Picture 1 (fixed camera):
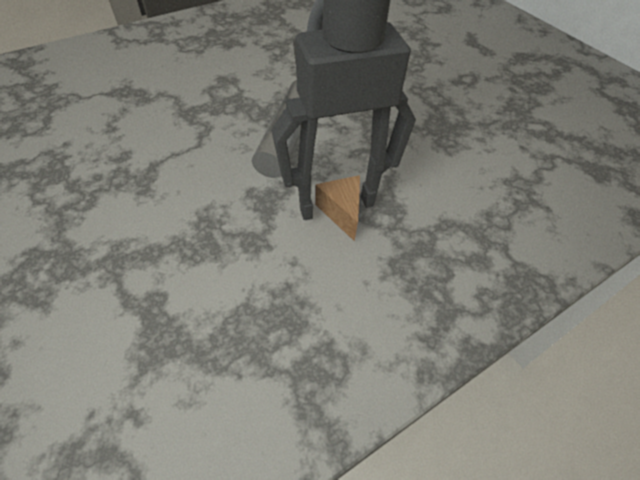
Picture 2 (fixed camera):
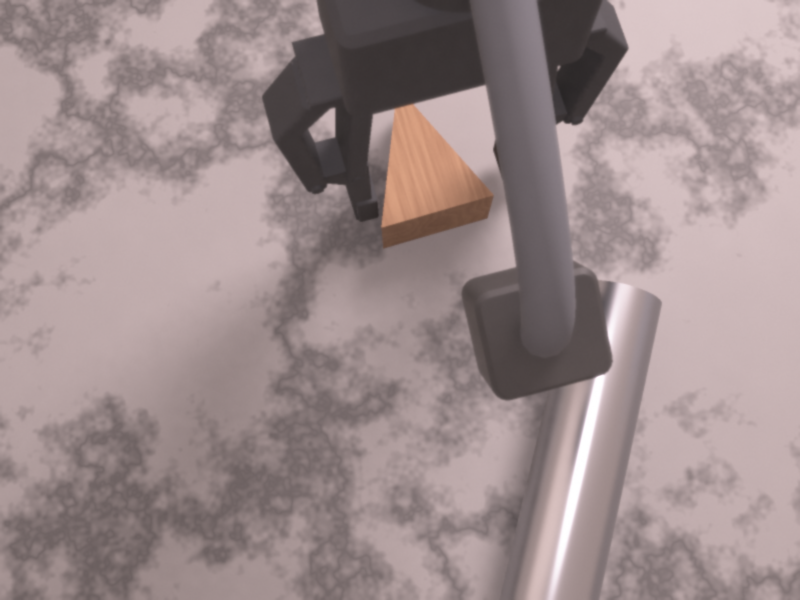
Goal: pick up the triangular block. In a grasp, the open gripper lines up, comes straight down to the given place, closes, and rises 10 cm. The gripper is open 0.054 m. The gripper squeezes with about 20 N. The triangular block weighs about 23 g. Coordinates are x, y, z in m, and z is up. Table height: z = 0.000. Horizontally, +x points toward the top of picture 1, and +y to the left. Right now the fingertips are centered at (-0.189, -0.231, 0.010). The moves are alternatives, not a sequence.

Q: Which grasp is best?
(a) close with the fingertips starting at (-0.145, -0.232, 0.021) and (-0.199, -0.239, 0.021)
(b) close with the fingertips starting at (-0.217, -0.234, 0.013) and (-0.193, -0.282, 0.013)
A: (b)

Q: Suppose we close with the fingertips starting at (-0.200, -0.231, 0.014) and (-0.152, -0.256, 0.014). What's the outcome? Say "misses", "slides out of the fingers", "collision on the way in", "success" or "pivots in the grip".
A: collision on the way in

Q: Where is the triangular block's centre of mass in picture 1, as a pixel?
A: (343, 203)

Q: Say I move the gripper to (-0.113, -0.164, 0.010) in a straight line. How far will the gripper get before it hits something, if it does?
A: About 0.004 m

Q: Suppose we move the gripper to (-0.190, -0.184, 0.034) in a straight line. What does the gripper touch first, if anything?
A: The triangular block

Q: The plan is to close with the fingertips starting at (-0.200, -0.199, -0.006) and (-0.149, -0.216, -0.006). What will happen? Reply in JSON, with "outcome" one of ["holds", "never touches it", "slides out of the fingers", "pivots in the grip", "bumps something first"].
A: {"outcome": "bumps something first"}

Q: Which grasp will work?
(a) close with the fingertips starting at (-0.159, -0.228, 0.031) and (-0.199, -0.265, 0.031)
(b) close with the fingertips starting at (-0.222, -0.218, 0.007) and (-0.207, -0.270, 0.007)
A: (b)

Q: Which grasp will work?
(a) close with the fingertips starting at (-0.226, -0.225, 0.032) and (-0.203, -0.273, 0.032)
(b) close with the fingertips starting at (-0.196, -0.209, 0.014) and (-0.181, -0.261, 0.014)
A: (b)
